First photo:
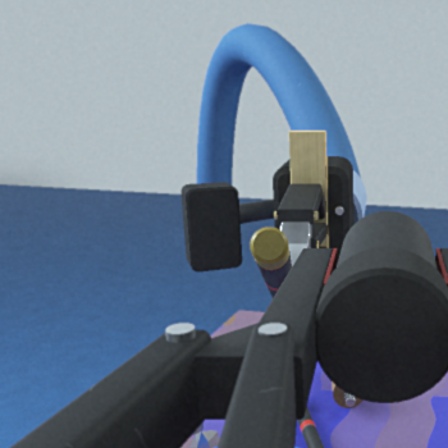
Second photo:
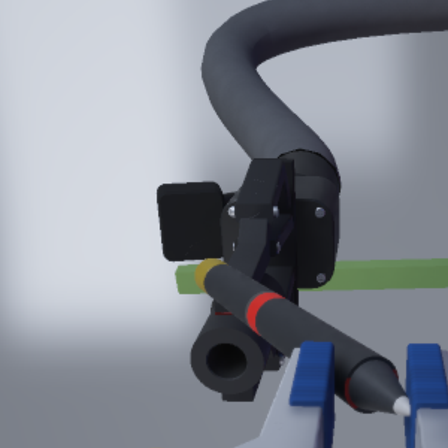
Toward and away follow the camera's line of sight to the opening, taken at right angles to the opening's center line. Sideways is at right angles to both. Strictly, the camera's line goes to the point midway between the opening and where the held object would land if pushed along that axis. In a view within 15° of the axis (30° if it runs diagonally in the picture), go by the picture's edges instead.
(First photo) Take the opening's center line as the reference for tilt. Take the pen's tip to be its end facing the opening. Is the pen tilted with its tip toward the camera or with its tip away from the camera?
It's tilted 28° with its tip toward the camera.

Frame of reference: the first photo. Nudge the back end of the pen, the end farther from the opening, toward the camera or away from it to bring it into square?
Toward the camera

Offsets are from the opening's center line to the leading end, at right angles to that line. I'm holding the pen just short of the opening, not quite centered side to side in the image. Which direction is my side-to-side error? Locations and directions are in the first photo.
Leftward.

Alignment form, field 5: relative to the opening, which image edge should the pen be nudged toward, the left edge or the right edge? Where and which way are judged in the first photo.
Right edge

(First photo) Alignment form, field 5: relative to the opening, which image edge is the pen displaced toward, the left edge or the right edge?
Left edge
